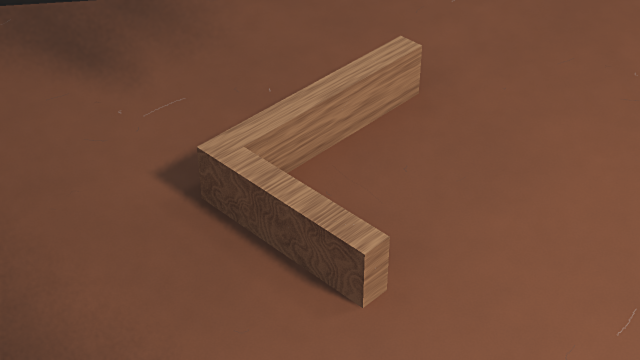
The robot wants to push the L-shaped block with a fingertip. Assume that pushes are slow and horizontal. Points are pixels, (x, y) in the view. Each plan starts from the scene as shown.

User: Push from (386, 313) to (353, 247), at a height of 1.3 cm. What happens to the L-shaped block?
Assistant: It slides along with almost no turn.

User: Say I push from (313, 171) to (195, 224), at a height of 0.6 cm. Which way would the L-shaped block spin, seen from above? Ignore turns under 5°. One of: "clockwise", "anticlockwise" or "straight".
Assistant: straight

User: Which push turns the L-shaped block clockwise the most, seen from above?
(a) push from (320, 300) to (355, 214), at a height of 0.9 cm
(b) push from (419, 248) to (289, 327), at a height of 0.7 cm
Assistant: (b)
